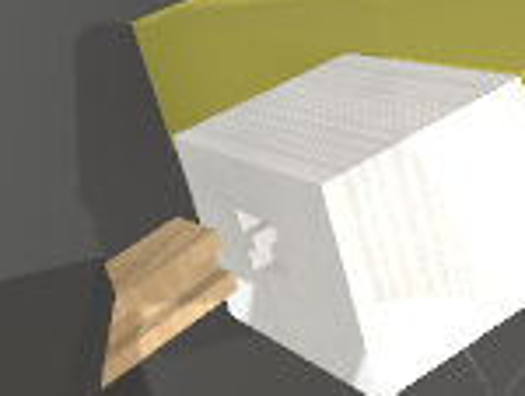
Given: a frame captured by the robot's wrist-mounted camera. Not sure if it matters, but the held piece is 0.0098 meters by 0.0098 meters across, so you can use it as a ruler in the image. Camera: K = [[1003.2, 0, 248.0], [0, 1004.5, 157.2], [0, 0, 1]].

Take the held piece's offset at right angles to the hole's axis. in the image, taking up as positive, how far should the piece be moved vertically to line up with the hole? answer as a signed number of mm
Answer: -3.5 mm

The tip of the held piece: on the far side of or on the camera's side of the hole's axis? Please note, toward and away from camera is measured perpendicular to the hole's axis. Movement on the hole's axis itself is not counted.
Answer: Camera's side

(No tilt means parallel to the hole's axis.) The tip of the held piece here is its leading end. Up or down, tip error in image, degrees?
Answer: Up 5.4°

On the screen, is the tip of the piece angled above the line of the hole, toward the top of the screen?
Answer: Yes

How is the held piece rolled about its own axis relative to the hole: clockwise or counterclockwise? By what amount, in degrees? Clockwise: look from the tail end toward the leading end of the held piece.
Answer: 1.7° clockwise

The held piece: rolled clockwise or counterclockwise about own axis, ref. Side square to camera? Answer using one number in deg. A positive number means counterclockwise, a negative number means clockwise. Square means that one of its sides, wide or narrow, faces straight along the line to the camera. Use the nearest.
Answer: -30.6

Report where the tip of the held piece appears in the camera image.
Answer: [207, 252]

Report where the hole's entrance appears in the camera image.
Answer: [264, 248]

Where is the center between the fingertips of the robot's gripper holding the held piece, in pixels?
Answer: [71, 339]

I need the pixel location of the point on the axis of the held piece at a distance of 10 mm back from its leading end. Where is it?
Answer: [152, 290]

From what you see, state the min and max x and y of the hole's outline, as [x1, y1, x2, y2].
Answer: [237, 210, 291, 288]

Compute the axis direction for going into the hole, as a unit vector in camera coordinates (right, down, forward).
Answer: [0.81, -0.41, 0.42]

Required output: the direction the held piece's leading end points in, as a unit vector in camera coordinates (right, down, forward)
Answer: [0.72, -0.46, 0.51]

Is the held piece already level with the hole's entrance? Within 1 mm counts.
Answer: No

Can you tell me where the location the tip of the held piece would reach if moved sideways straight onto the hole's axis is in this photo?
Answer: [212, 278]

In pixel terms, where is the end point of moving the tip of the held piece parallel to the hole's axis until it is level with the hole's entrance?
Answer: [260, 223]

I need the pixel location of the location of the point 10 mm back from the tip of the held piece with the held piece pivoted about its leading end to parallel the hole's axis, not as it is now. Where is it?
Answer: [147, 285]
